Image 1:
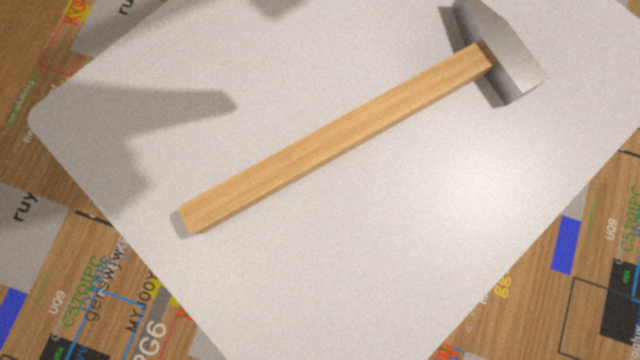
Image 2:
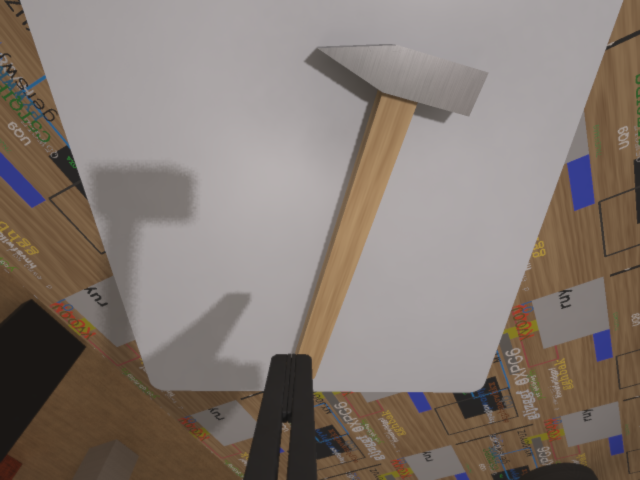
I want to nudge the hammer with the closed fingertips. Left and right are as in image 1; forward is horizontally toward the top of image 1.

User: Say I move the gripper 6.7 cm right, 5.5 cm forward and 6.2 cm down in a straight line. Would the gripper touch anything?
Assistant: No.
